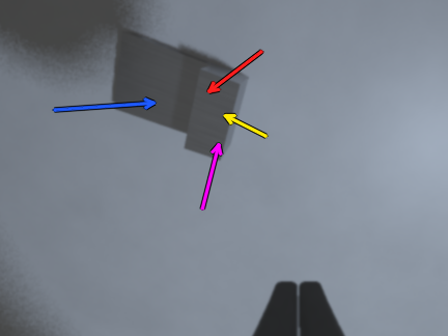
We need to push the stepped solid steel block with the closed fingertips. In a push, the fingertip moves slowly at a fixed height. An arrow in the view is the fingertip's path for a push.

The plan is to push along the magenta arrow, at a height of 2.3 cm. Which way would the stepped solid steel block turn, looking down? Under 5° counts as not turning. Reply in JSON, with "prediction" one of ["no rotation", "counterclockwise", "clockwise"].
{"prediction": "counterclockwise"}
